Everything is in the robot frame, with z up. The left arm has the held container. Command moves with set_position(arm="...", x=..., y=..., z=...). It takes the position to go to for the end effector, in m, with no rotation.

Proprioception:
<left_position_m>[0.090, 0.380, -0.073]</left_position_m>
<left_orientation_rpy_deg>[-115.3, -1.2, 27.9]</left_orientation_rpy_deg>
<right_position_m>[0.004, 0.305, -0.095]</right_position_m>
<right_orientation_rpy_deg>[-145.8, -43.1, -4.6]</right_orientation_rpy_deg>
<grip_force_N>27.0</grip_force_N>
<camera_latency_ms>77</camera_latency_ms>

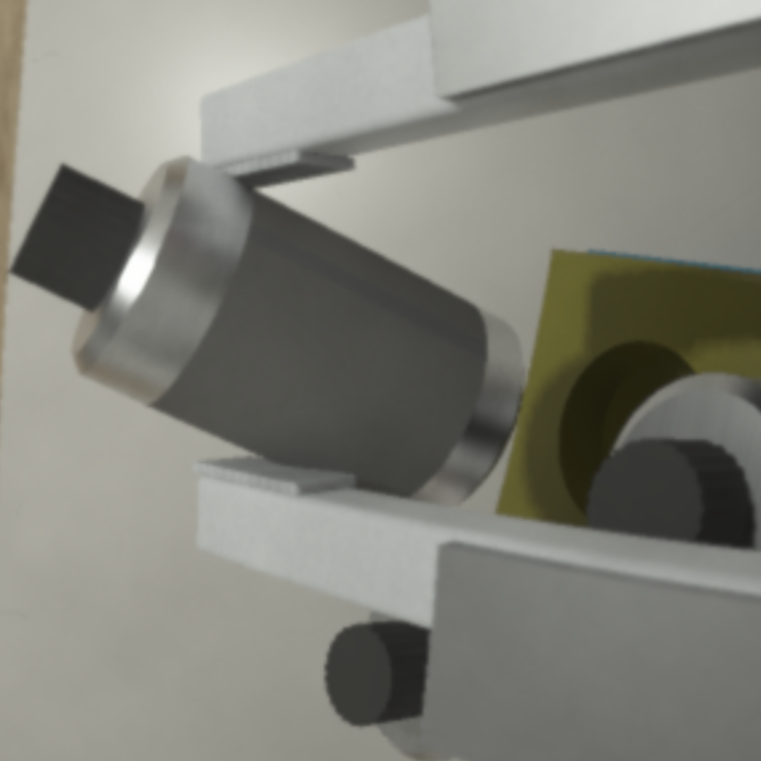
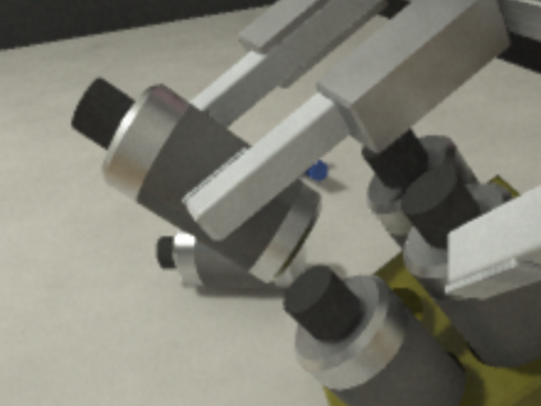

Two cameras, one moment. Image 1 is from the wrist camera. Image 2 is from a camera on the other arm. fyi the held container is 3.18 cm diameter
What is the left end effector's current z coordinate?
-0.073 m
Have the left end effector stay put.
set_position(arm="left", x=0.090, y=0.380, z=-0.073)
